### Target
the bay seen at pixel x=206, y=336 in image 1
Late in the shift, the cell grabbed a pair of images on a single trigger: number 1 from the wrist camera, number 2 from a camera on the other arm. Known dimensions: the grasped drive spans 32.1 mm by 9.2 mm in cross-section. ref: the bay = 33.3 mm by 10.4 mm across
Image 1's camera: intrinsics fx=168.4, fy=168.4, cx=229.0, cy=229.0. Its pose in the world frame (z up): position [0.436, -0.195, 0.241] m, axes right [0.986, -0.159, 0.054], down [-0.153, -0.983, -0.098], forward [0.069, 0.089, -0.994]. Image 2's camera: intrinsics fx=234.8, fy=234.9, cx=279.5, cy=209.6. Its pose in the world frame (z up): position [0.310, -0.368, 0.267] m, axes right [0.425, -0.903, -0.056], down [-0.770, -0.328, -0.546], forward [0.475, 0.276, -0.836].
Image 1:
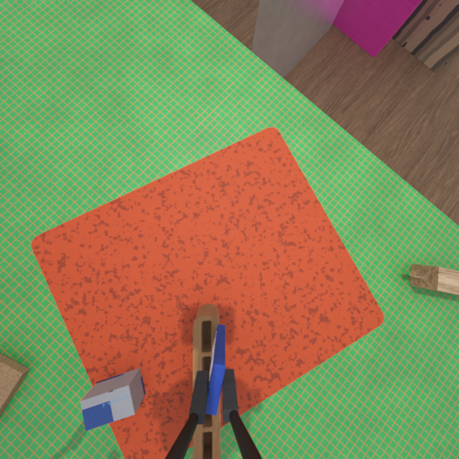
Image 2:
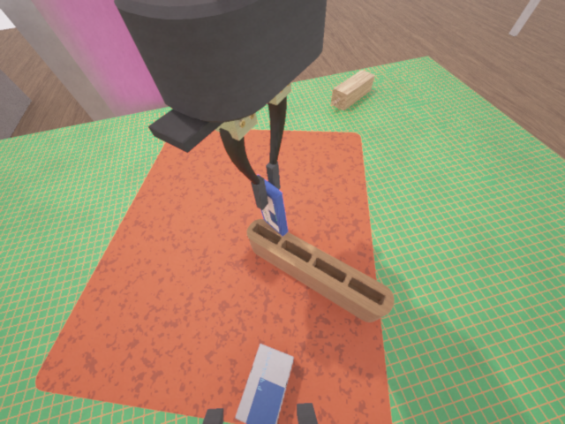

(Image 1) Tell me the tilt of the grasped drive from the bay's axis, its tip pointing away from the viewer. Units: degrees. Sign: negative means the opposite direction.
2.0
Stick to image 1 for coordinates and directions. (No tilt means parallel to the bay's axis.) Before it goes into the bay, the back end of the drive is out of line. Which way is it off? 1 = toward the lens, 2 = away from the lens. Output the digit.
1
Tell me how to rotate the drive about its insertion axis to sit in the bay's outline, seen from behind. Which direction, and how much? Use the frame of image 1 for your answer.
Counterclockwise, 12.9 degrees
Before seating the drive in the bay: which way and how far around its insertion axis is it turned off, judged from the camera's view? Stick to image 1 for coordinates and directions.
clockwise 12.9°
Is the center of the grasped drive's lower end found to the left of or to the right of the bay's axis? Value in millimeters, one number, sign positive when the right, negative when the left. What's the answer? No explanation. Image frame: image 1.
13.6
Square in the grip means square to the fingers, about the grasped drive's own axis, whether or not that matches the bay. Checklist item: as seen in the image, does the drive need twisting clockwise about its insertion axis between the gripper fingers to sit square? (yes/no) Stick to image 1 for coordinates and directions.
No
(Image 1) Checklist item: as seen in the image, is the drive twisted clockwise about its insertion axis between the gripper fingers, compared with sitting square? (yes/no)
Yes
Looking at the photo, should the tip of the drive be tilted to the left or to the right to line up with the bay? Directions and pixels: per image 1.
To the left.
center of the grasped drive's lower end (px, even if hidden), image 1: (218,339)
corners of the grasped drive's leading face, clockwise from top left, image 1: (218,324), (224,325), (219,354), (212,353)
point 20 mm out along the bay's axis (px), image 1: (205,347)
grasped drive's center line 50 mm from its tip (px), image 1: (216,370)
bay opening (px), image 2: (266,233)
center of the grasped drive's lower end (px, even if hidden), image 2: (275,225)
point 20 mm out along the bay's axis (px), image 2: (264,224)
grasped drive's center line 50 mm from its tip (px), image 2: (269,199)
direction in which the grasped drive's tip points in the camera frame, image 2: [0.10, 0.54, 0.83]
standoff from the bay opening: 0.7 mm
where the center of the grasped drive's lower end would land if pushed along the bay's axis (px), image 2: (275,225)
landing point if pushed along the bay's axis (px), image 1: (218,339)
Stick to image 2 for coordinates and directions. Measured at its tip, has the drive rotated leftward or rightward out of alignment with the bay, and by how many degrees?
Rightward, 2.8°
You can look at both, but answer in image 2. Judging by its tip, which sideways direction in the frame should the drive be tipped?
Left
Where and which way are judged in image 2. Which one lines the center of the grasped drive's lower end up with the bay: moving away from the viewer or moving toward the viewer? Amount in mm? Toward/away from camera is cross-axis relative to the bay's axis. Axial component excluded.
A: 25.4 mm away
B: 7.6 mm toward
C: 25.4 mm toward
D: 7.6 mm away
B
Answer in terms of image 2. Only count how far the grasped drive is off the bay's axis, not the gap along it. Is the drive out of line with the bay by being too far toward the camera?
No
